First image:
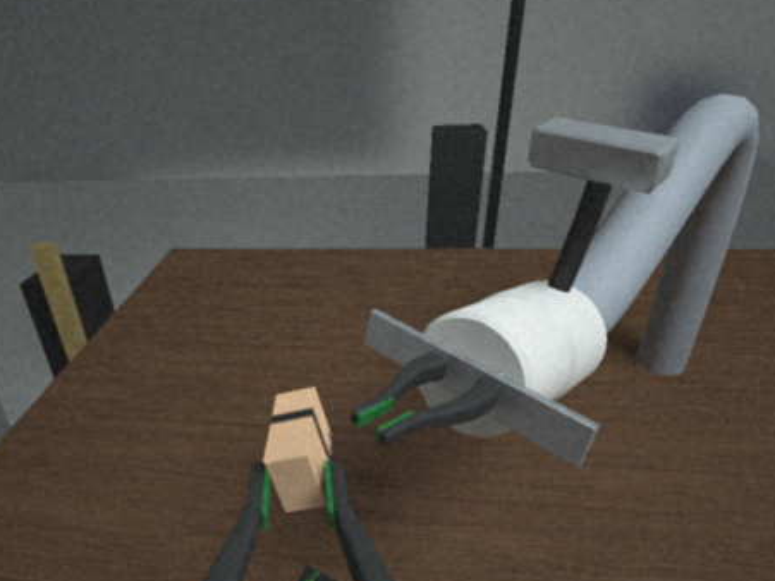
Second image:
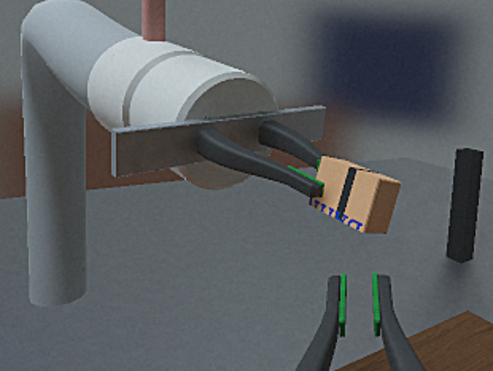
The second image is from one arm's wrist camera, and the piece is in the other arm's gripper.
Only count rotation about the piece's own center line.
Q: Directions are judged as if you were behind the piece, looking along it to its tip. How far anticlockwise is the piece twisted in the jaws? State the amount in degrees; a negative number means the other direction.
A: 17
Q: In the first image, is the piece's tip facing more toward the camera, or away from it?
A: Away
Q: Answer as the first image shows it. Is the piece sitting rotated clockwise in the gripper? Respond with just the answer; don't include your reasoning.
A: No
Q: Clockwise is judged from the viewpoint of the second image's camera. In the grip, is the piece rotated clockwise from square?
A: Yes
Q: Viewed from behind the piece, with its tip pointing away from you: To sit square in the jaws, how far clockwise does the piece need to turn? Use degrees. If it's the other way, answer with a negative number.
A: 17
